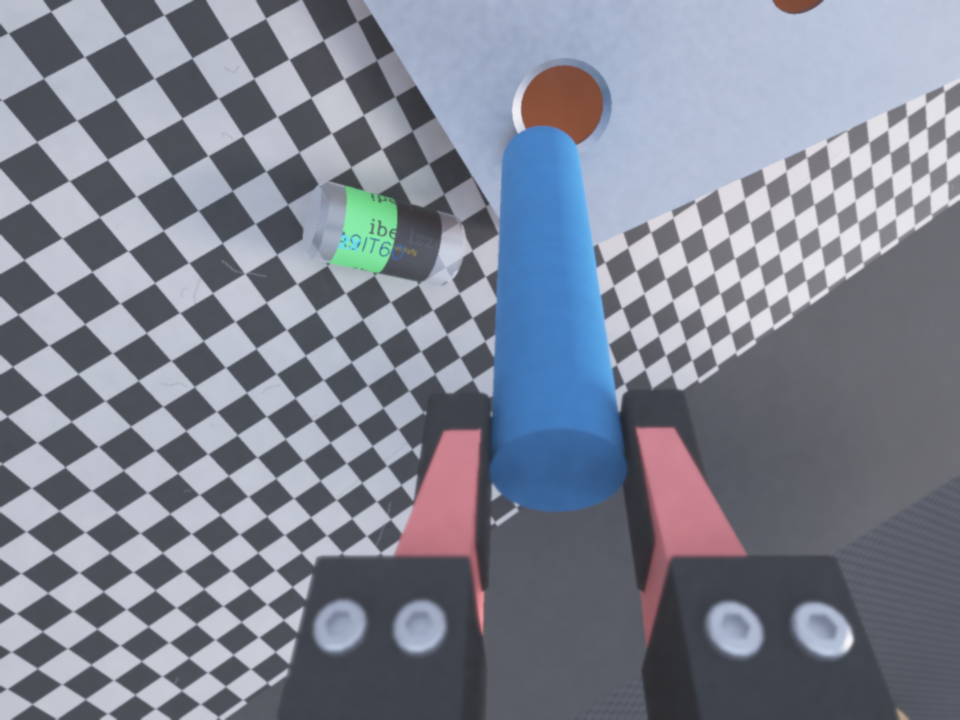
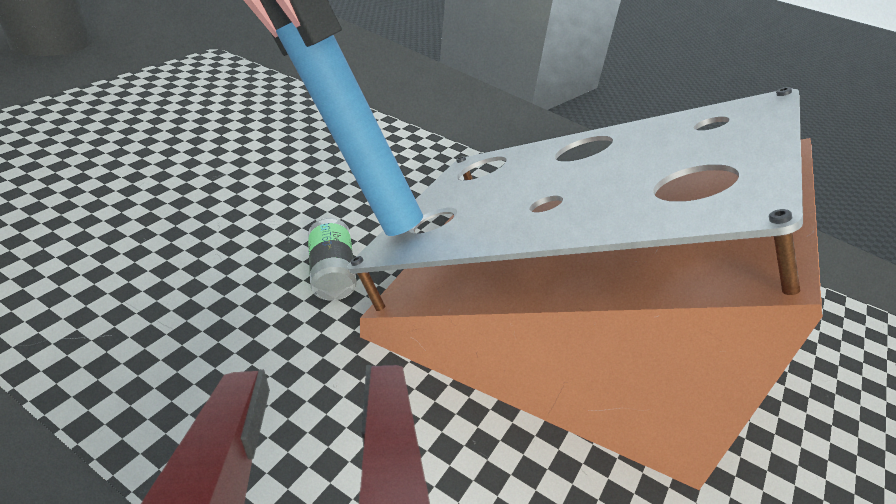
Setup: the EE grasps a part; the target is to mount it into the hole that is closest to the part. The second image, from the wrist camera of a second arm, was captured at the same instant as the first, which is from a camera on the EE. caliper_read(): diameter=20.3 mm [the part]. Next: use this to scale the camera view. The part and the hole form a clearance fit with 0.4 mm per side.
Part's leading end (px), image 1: (540, 163)
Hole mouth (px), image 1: (561, 110)
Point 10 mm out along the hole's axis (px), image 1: (563, 124)
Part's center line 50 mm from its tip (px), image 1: (546, 276)
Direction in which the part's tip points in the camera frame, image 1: [0.03, -0.68, 0.73]
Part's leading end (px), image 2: (404, 224)
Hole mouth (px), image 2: (432, 220)
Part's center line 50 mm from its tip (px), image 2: (355, 129)
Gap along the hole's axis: 4 mm
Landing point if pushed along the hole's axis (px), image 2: (407, 231)
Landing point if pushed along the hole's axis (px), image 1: (540, 157)

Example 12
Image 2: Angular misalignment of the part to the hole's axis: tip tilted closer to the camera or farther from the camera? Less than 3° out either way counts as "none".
none

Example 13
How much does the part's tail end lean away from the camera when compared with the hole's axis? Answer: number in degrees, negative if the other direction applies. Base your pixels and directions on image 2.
-2

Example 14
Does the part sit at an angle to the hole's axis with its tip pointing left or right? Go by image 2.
Right

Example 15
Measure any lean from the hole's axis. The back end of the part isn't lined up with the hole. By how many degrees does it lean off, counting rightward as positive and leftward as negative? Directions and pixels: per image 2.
-3°

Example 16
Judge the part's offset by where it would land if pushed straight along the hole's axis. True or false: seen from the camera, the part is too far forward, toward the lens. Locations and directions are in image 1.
False

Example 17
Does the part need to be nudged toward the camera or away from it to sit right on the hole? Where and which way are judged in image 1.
Toward it
